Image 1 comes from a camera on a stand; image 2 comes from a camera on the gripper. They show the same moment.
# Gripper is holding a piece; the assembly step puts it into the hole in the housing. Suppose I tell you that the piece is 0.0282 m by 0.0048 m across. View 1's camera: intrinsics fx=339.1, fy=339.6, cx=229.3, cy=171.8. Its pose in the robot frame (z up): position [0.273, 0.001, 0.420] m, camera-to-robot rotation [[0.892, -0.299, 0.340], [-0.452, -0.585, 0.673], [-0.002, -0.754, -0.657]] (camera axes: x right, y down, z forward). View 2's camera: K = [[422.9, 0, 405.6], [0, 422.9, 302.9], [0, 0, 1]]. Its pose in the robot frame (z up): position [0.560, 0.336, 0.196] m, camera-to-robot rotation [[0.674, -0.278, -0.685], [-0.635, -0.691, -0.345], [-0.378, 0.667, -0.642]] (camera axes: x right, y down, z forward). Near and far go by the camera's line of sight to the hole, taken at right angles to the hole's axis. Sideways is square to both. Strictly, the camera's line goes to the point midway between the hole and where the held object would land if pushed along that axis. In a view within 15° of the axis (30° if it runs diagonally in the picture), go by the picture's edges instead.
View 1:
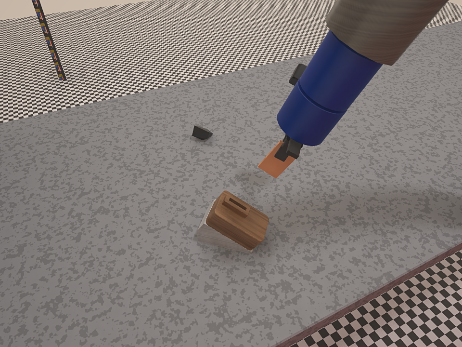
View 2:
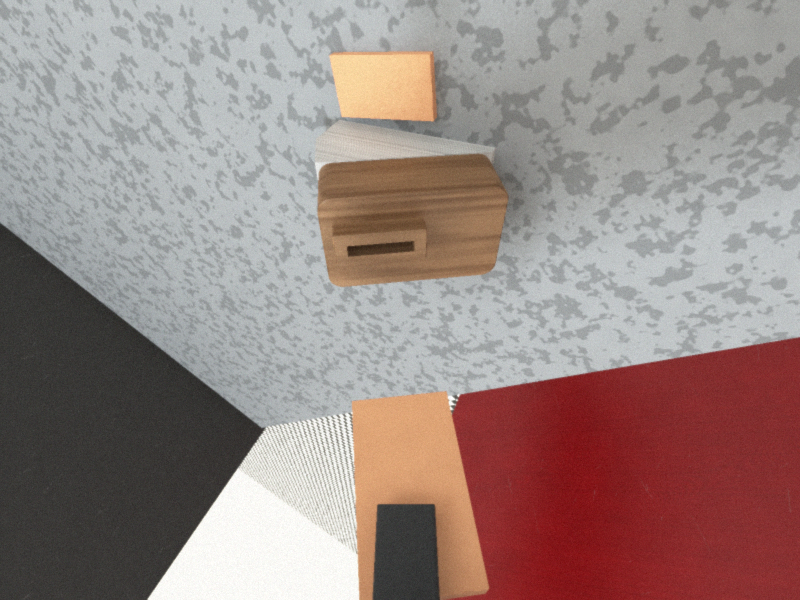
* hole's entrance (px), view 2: (381, 248)
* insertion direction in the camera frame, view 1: [-0.47, 0.57, 0.68]
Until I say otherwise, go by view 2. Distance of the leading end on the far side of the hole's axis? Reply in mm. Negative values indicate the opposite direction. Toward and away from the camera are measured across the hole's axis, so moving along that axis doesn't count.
-3.6
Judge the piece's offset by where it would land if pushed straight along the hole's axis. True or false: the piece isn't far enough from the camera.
True
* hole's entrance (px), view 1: (237, 204)
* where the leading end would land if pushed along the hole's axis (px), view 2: (378, 242)
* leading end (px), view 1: (267, 171)
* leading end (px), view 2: (399, 399)
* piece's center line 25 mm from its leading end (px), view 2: (410, 483)
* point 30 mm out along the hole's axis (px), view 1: (248, 193)
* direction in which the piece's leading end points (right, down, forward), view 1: [-0.46, 0.57, 0.68]
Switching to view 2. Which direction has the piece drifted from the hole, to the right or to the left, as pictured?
It has drifted to the left.
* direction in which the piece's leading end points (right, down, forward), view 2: [-0.12, -0.72, 0.69]
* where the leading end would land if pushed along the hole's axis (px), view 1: (238, 202)
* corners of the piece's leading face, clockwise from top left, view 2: (351, 400), (446, 390), (445, 399), (353, 409)
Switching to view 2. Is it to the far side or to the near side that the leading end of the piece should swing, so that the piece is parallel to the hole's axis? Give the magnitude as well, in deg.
0 deg
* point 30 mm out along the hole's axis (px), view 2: (387, 297)
